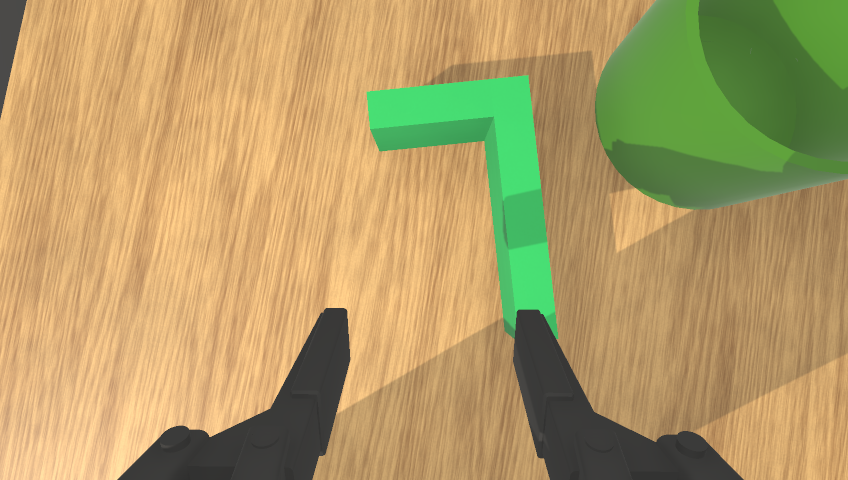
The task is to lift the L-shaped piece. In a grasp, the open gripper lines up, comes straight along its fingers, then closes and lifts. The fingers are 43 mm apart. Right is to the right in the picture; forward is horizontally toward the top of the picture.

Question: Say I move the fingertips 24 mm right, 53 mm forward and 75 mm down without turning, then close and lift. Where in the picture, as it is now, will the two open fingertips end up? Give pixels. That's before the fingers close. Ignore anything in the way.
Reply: (437, 184) and (540, 185)

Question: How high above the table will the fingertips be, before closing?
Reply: 8 mm

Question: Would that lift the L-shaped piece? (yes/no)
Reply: yes

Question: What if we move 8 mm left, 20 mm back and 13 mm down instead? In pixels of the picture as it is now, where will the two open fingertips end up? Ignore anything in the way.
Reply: (327, 399) and (478, 401)

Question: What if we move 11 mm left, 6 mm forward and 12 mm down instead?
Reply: (318, 308) and (469, 309)

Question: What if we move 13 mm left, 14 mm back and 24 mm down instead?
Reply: (320, 371) and (459, 373)

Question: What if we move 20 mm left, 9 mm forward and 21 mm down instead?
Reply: (294, 296) and (435, 297)
